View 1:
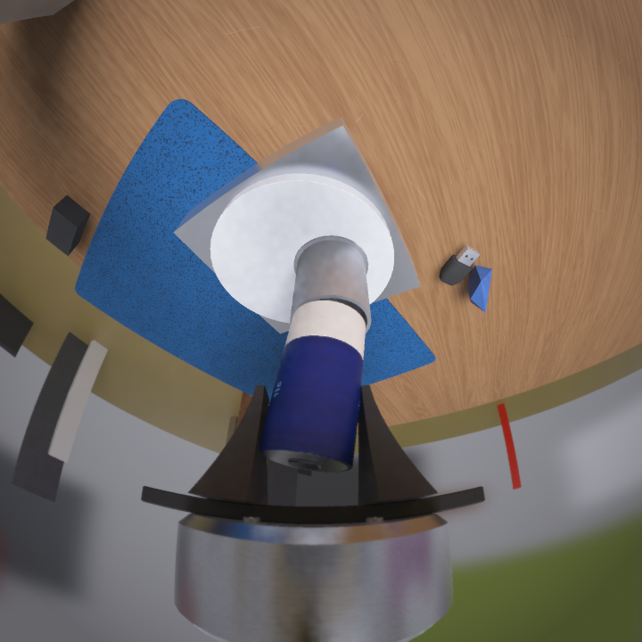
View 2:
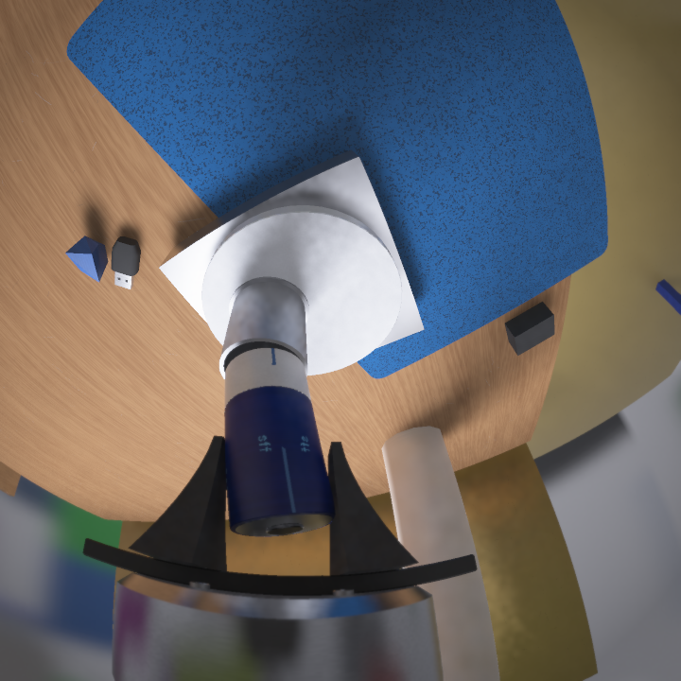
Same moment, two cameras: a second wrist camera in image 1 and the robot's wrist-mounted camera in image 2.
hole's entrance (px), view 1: (330, 323)
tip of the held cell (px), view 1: (328, 325)
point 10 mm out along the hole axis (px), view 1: (330, 341)
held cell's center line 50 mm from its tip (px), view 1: (309, 433)
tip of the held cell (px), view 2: (265, 375)
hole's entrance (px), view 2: (263, 370)
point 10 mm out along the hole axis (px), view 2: (261, 390)
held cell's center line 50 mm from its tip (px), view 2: (279, 494)
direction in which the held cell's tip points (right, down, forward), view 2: [-0.22, -0.67, 0.71]
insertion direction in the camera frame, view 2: [-0.11, -0.67, 0.74]
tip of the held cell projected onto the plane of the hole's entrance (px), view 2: (265, 372)
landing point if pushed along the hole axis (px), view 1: (328, 322)
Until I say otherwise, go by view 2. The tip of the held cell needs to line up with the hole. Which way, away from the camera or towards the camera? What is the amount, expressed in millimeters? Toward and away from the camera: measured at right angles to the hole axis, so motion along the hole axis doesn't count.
towards, 0.7 mm
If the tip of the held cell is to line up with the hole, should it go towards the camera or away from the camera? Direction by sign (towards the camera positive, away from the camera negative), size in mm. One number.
0.7
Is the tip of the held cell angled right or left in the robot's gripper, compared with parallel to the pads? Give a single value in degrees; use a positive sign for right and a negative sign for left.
-9
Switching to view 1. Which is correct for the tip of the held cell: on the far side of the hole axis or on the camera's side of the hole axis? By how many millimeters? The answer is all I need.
camera's side, 0.8 mm
